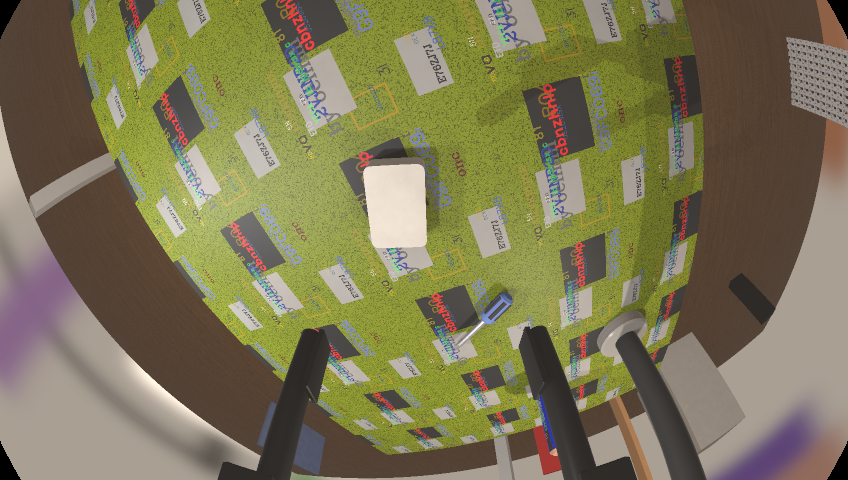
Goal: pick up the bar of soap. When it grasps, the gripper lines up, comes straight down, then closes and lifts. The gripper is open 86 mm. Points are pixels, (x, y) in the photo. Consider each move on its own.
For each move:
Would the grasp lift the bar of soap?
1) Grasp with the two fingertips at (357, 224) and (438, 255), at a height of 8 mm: No
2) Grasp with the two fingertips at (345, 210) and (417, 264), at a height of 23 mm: No
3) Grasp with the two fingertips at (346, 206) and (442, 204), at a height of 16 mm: Yes
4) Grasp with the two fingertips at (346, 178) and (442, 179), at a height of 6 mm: Yes
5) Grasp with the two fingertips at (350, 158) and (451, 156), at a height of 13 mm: No
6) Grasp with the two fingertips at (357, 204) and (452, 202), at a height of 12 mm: Yes
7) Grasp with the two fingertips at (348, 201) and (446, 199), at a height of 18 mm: Yes
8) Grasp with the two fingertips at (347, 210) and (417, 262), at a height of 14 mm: No
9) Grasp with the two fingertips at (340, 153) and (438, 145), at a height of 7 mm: No
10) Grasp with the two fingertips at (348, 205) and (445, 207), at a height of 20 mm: Yes
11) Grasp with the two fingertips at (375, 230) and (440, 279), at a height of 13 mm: No
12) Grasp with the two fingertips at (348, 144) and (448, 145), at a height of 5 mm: No
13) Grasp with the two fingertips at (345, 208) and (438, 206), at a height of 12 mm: Yes
